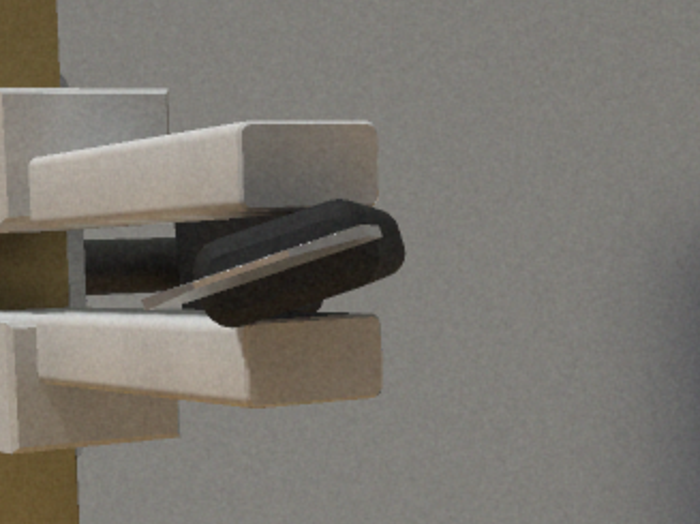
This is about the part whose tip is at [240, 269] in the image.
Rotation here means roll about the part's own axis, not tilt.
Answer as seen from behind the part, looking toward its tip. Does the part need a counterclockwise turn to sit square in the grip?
Yes

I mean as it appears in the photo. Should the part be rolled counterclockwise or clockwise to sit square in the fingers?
Clockwise
